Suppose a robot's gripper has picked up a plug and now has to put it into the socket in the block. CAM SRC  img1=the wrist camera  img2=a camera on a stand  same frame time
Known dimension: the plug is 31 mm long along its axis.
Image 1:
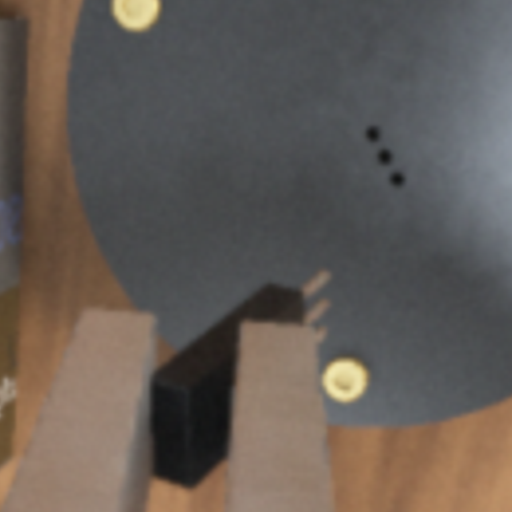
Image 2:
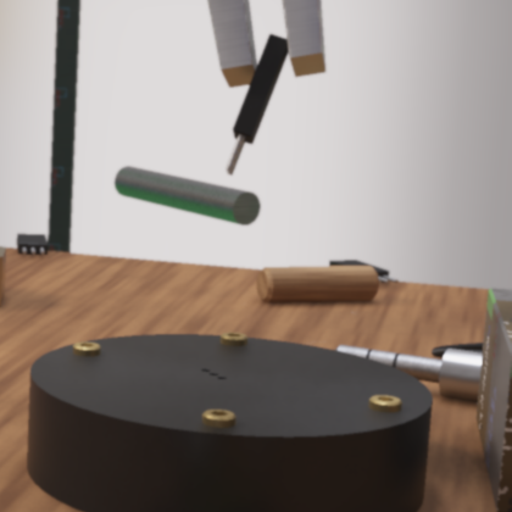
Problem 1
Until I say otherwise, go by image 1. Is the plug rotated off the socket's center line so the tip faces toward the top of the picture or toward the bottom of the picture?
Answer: up
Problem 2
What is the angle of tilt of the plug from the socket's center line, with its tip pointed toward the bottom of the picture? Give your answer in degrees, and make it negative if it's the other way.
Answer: -13
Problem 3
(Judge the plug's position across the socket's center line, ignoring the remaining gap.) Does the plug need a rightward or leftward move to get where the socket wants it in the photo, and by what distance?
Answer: Rightward, 0.9 mm
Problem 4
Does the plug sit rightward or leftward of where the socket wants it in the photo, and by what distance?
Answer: Leftward, 0.9 mm
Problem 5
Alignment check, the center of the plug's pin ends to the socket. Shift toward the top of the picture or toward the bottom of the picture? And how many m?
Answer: 0.0114 m up
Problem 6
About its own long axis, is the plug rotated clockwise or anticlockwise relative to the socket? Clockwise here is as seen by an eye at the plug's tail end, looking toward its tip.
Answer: clockwise
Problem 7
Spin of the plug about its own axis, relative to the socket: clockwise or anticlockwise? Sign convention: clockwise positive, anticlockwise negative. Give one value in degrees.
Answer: 37
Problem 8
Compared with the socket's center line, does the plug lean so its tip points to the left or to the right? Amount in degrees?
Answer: 18° right
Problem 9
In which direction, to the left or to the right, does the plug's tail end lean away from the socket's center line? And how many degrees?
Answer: 18° left
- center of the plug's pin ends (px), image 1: (323, 303)
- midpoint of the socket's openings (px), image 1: (384, 156)
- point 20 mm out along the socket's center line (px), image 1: (363, 174)
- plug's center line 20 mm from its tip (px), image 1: (230, 383)
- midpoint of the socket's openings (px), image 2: (214, 374)
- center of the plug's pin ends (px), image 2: (228, 172)
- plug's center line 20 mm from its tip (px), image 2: (261, 89)
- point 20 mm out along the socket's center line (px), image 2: (219, 286)
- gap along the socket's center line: 0.0438 m
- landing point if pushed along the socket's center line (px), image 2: (217, 362)
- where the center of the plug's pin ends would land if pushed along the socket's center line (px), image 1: (377, 239)
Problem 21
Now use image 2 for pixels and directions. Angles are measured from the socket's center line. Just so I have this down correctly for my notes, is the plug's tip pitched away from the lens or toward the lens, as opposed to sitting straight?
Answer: Toward
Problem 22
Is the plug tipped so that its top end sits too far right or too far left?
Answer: right
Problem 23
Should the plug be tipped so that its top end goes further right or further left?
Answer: left
